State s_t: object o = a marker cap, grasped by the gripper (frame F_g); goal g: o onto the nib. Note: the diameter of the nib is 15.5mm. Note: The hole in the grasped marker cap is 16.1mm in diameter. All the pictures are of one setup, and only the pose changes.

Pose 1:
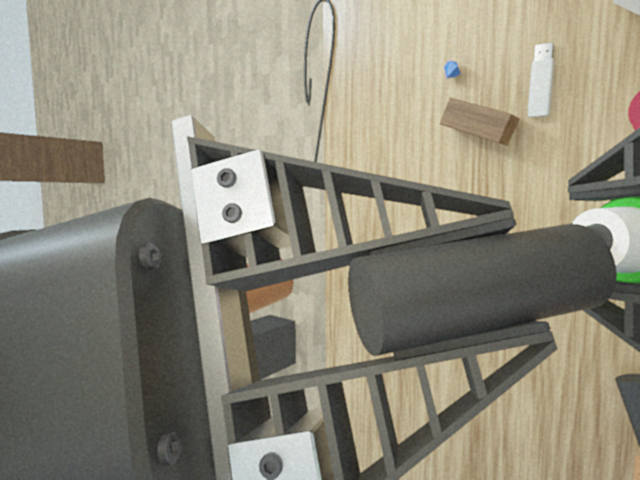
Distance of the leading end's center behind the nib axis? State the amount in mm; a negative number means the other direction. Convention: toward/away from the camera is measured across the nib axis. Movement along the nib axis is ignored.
-1.6

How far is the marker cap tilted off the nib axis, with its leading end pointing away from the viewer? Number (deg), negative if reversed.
-7

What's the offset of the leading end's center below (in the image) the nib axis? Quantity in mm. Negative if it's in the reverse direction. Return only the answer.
5.6
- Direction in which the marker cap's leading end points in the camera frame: [0.96, -0.14, 0.22]

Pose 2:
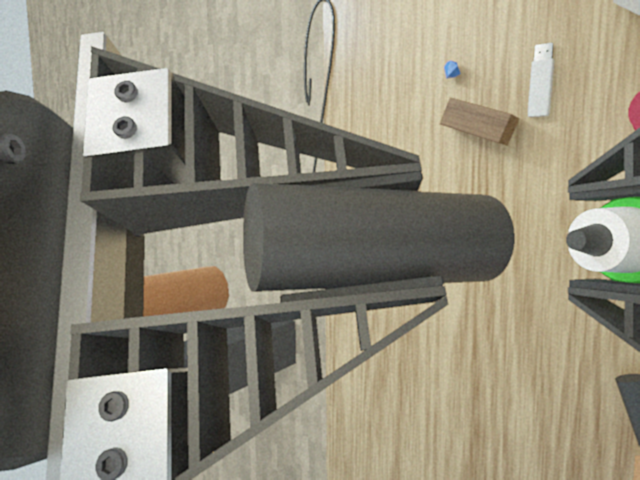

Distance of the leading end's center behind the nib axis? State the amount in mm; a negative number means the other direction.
4.4

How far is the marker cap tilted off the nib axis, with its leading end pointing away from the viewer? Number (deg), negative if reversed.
0

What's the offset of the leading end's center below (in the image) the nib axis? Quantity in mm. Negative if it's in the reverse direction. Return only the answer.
-0.4
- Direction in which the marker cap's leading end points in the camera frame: [0.94, 0.00, 0.35]

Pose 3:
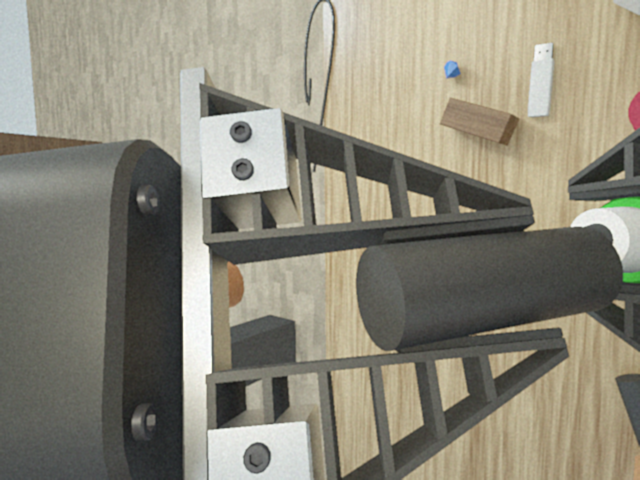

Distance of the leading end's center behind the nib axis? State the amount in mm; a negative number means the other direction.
-1.5

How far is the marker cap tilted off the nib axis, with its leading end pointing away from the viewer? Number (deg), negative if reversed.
-1

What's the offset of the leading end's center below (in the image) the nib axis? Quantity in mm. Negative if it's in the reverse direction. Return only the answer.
6.2
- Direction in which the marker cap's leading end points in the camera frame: [0.94, -0.08, 0.33]

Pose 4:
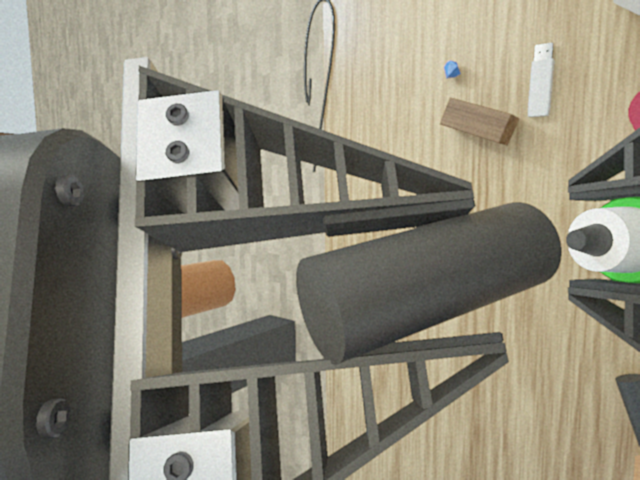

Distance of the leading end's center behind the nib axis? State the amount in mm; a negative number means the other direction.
2.3

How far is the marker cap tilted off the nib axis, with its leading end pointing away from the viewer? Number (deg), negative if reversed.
3

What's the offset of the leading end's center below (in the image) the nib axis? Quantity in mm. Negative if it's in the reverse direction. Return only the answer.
0.8
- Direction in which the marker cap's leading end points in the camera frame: [0.89, -0.23, 0.38]

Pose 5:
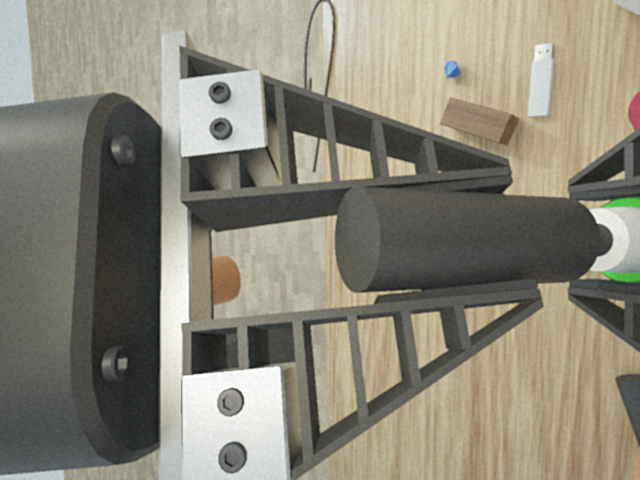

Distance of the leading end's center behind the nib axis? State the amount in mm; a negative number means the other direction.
0.0

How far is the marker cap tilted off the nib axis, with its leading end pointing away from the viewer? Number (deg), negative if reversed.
0

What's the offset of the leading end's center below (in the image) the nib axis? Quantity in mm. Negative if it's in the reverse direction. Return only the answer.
0.0
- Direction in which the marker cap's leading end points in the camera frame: [0.94, 0.00, 0.35]

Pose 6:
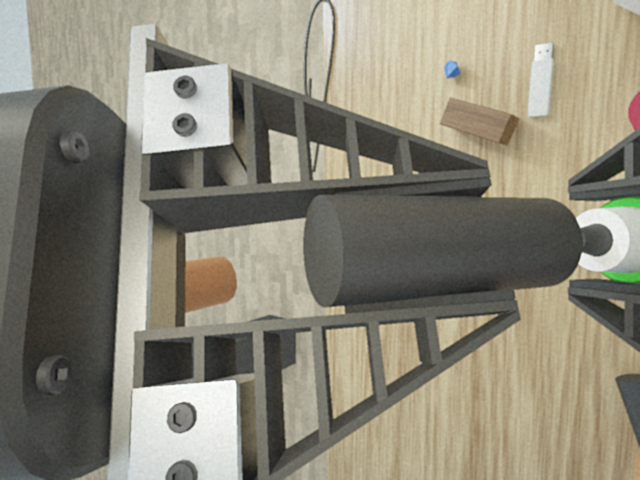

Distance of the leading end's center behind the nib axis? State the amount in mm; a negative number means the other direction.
-1.5

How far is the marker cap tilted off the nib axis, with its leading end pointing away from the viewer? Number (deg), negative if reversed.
0

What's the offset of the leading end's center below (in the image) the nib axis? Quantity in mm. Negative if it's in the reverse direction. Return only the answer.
0.5
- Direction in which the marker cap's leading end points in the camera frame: [0.94, -0.03, 0.35]

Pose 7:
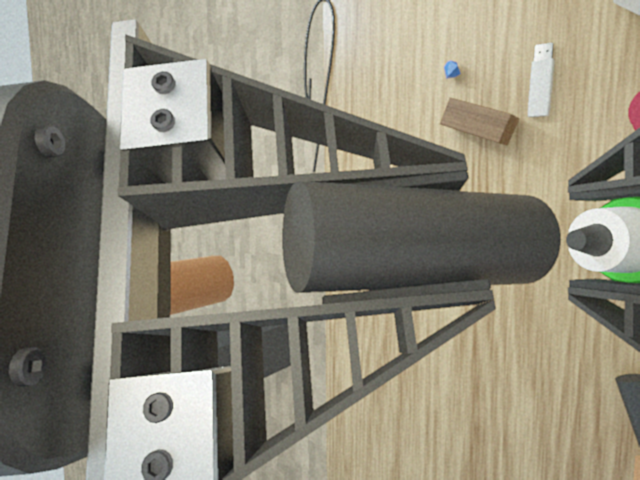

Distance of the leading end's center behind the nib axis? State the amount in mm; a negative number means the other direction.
0.0

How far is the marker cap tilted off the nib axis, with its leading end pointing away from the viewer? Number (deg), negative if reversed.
0

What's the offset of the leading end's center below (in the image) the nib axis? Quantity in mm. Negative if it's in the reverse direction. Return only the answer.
-0.1
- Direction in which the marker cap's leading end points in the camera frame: [0.94, 0.01, 0.34]
